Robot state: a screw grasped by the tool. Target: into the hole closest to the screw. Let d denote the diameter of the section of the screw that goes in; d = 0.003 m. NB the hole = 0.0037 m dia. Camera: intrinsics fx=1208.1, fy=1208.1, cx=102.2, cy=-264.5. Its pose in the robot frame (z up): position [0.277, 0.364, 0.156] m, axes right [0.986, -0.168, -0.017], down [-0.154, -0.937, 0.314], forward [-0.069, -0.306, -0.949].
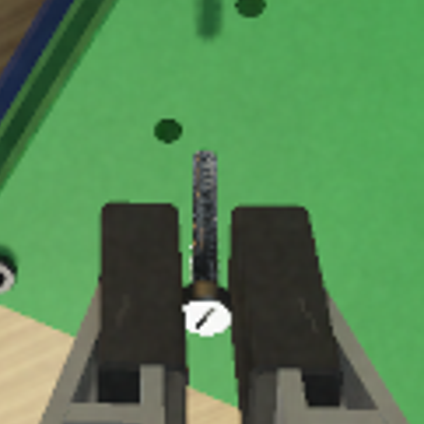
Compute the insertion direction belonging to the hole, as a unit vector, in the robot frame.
[0.00, 0.00, -1.00]
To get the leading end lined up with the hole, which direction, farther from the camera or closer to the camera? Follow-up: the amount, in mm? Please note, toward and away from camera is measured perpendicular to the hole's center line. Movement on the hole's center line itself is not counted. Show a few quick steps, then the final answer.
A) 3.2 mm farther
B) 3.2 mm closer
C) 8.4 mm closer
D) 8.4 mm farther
Leading end at (204, 157), hole at (168, 130)
Gap along the axis ≈ 9.8 mm
Pushed straight in, it lands at (200, 107)
Its miss has a component of 21.1 px closer to the camera
Scale that way ≈ 6.62 px/mm
Offset = 21.1 / 6.62 = 3.2 mm
=> A
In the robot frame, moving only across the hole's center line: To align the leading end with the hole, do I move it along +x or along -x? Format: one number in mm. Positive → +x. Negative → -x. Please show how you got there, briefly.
Move right ≈ -4.3 mm, along [1.00, -0.08, 0.00]
Move farther from the camera ≈ 3.2 mm, along [-0.08, -1.00, 0.00]
x: -4.3 × 1.0 + 3.2 × -0.08 = -4.6 mm
=> -4.6
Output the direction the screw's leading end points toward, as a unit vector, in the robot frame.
[0.08, 0.12, -0.99]
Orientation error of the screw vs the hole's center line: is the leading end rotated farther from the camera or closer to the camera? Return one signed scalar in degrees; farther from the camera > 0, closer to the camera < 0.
-7
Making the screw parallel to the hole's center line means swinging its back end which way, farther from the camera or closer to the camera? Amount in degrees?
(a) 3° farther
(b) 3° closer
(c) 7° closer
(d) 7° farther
c
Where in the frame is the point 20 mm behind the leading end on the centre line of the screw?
(205, 299)
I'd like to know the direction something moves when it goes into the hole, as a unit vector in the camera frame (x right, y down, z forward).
[0.02, -0.31, 0.95]
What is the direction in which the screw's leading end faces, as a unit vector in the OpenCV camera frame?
[0.07, -0.44, 0.90]
